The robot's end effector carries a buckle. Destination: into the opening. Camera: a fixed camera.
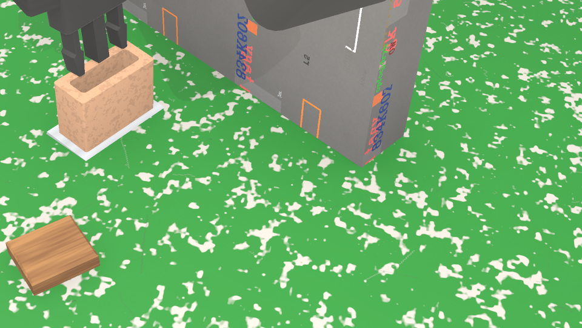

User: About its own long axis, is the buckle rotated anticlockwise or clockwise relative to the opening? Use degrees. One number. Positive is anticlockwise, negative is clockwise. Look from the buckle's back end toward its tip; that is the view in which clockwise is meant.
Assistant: 2
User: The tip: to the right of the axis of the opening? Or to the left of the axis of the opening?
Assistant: Left
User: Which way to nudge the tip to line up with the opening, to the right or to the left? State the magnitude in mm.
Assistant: Right, 2 mm
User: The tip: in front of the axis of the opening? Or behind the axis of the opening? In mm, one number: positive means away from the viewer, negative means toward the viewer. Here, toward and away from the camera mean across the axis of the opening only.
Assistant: 3
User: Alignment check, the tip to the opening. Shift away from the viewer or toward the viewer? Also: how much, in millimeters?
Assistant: Toward, 3 mm
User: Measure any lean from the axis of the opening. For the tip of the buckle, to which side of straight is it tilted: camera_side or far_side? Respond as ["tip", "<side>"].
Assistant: ["tip", "camera_side"]
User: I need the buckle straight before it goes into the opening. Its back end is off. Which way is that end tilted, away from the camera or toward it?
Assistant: Away from the camera.
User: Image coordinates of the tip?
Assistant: x=97, y=57
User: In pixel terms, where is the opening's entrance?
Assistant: x=105, y=70
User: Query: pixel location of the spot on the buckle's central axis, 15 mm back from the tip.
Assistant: x=91, y=16
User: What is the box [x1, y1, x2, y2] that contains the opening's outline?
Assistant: [67, 48, 140, 94]
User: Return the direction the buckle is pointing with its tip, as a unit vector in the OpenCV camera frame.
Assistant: [-0.03, 0.73, 0.69]
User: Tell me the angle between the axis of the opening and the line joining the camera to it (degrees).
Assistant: 49°
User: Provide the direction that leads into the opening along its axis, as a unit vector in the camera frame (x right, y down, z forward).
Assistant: [-0.12, 0.67, 0.73]
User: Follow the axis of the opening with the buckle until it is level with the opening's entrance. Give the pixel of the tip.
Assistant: x=97, y=63
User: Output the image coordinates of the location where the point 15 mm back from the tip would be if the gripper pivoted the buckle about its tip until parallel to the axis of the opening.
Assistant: x=95, y=18
